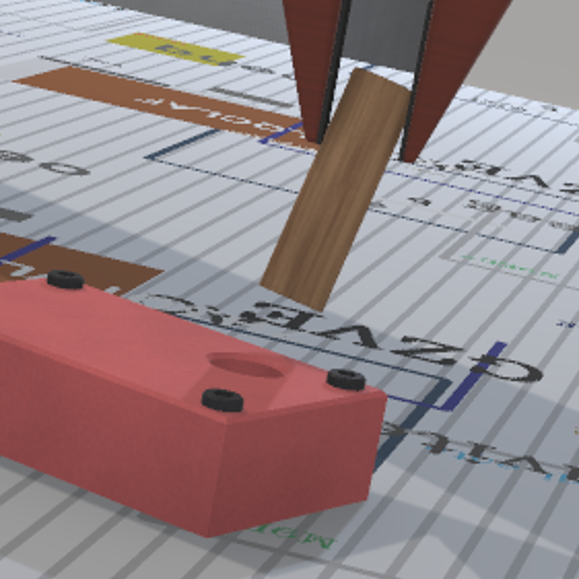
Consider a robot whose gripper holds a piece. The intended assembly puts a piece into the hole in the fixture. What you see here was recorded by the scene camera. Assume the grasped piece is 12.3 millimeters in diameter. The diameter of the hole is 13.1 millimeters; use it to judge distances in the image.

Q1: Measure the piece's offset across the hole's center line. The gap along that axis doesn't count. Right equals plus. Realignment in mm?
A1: -5 mm
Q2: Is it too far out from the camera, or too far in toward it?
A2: Too far out from the camera, 19 mm.
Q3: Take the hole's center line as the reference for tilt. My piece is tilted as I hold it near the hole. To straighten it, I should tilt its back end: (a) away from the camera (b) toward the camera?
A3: b
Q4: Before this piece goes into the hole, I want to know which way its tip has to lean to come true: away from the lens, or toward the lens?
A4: Away from the lens
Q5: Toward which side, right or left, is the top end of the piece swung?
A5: right
